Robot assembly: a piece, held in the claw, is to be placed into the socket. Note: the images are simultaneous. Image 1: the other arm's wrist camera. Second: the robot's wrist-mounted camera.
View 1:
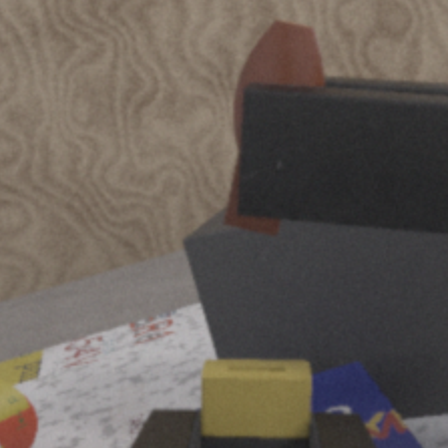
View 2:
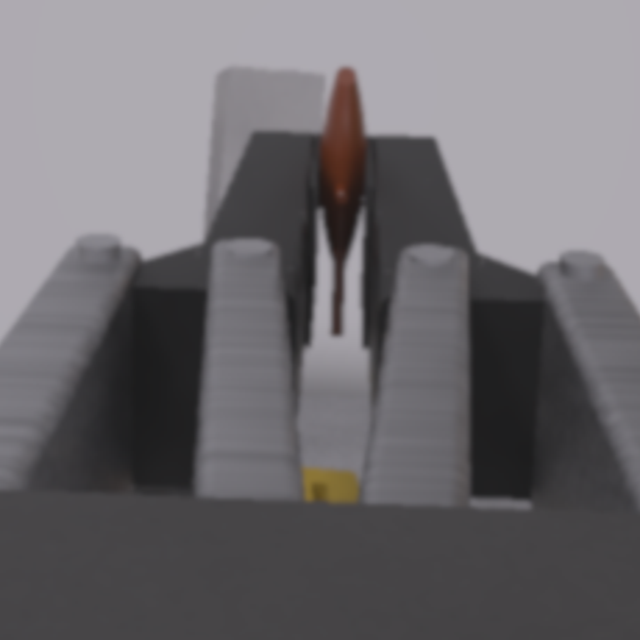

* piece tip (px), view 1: (250, 229)
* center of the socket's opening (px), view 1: (256, 369)
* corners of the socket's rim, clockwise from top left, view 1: (228, 366), (284, 367), (284, 371), (228, 370)
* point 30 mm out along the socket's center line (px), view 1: (259, 214)
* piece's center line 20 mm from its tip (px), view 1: (273, 123)
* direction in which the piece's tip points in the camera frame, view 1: [-0.20, 0.91, 0.37]
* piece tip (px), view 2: (337, 318)
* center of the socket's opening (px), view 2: (321, 500)
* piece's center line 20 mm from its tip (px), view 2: (341, 192)
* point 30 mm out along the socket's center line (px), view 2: (349, 305)
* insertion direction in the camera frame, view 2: [-0.14, 0.97, 0.18]
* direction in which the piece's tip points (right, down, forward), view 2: [-0.03, 0.93, 0.37]
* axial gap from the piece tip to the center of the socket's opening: 2.73 cm
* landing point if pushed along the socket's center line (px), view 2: (311, 494)
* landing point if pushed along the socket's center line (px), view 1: (247, 370)
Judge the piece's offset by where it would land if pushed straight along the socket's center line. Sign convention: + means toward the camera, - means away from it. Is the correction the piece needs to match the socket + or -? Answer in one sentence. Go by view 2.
The correction is +.
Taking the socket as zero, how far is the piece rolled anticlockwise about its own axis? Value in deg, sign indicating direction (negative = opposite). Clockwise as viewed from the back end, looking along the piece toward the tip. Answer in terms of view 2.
-5
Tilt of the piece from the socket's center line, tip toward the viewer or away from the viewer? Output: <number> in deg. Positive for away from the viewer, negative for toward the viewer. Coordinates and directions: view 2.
+12
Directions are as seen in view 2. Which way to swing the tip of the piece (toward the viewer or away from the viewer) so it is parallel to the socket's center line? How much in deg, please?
12 deg toward
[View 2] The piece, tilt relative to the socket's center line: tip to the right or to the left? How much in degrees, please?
5 deg right
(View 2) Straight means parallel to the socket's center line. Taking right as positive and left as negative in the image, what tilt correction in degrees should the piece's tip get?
-5°
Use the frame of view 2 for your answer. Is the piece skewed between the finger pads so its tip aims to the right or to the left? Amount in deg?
0 deg
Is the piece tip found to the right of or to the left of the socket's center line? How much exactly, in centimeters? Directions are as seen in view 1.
0.16 cm left
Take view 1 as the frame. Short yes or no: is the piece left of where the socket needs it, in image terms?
Yes
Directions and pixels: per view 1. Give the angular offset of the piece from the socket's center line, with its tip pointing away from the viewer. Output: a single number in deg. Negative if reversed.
+7
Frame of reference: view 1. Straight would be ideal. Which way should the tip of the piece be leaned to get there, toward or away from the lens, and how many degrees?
Toward the lens, 7°
